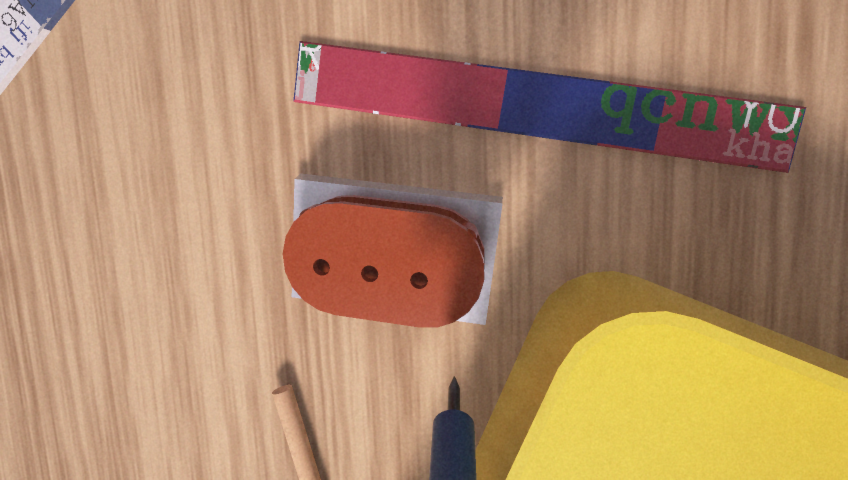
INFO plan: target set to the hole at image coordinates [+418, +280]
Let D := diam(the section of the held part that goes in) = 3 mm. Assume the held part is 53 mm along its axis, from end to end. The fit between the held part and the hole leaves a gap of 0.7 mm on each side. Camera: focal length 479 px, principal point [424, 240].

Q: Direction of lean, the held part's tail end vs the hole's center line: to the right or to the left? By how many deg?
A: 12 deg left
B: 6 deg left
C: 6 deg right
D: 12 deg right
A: C
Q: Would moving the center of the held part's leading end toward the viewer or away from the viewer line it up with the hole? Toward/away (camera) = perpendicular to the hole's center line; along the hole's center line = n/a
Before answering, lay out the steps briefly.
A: Tip at [454, 376], hole at [418, 280]
Gap along the axis ≈ 1.1 mm
Pushed straight in, it lands at [454, 374]
Its miss has a component of 82.1 px away from the viewer
Scale that way ≈ 3.62 px/mm
Offset = 82.1 / 3.62 = 22.7 mm
Answer: Toward
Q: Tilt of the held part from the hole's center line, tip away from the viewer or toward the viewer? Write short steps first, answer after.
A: If it were straight, the held part would be seen about 31° from end-on
It's seen about 40° from end-on
Its tail end leans 40 - 31 = 9° away from the viewer, so its tip points toward the viewer
Answer: Toward
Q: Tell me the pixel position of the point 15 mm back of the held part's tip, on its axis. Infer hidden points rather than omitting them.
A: [453, 421]
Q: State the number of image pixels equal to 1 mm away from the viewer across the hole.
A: 3.8
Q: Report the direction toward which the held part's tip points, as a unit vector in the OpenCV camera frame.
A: [0.07, -0.41, 0.91]
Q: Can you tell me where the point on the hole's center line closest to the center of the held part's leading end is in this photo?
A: [418, 282]
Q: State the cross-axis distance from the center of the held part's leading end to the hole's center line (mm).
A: 26.9
